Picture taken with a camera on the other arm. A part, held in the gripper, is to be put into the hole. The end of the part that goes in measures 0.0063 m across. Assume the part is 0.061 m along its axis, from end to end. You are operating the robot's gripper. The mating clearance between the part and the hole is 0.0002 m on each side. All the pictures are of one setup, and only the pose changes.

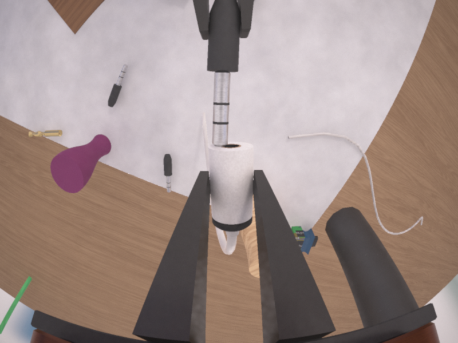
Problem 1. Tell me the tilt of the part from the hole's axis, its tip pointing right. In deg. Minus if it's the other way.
-4

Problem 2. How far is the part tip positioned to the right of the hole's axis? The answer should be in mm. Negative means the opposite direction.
-4.4
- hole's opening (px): x=230, y=146

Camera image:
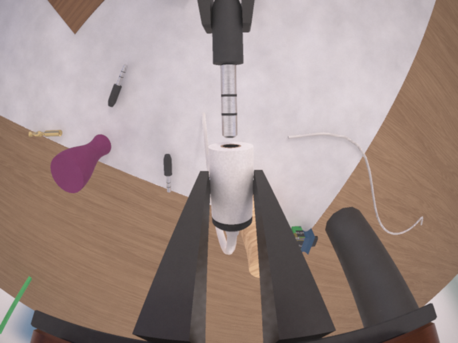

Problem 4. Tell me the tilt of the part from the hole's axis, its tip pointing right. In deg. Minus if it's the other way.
0

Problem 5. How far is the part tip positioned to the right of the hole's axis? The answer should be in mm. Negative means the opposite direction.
-0.3
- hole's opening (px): x=230, y=146

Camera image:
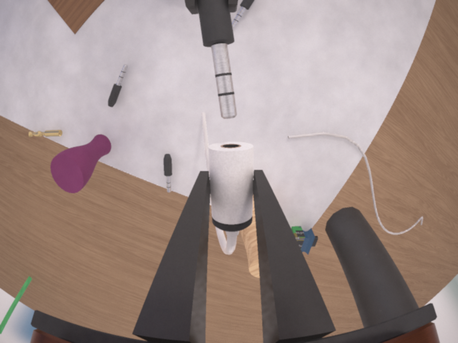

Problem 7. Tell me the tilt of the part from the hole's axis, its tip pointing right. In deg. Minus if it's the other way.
6

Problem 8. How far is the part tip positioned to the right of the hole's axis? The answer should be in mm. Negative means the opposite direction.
-0.3
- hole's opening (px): x=230, y=146

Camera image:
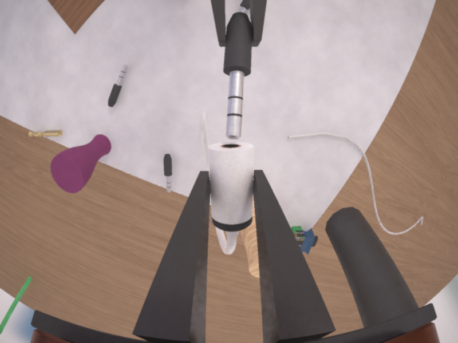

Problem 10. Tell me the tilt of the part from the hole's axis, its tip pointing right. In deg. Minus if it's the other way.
-4

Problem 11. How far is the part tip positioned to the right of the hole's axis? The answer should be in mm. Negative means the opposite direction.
1.1
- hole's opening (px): x=230, y=146

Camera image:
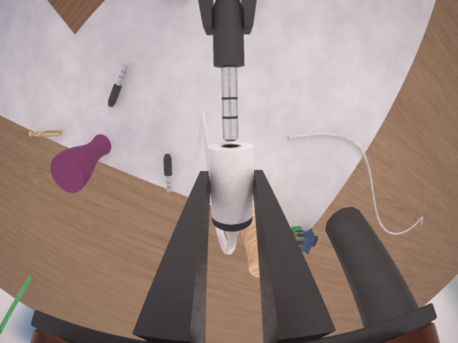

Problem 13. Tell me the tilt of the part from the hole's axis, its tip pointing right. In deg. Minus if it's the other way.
0

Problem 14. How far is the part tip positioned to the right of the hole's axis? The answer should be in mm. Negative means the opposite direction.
0.0
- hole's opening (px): x=230, y=146
